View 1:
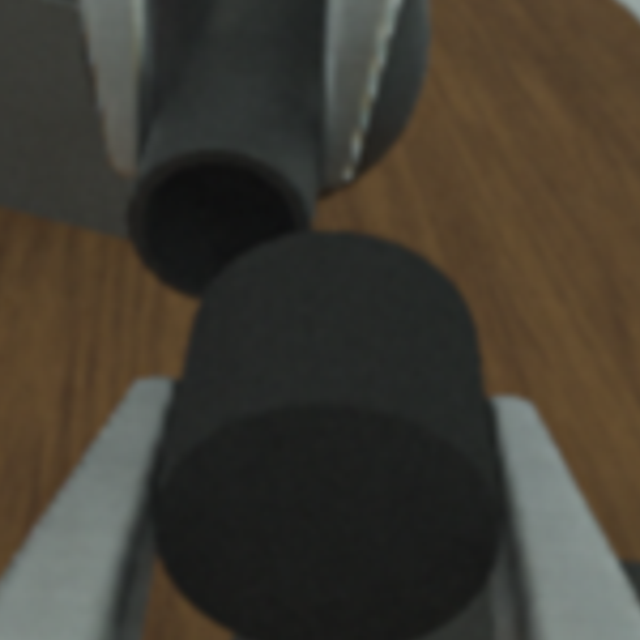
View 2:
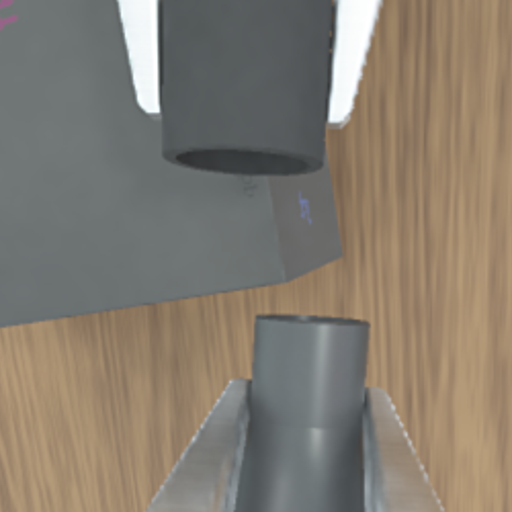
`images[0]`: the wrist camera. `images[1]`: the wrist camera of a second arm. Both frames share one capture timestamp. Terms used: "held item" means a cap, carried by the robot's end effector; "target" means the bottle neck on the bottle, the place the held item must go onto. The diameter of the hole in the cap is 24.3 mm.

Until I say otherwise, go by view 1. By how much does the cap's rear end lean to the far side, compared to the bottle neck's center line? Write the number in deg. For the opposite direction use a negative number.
-1.2
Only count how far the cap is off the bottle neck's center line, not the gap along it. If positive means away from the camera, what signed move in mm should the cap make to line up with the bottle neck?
+4.3 mm
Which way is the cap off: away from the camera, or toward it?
toward
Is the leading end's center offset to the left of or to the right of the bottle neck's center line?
right
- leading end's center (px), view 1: (333, 354)
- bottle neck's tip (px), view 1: (219, 230)
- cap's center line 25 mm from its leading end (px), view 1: (326, 526)
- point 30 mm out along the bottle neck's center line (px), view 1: (188, 386)
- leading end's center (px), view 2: (243, 163)
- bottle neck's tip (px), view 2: (312, 318)
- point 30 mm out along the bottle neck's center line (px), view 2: (323, 155)
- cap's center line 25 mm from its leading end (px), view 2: (248, 12)
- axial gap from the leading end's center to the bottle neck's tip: 27.3 mm
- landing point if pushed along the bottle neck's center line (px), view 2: (236, 314)
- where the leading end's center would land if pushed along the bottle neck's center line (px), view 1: (341, 214)
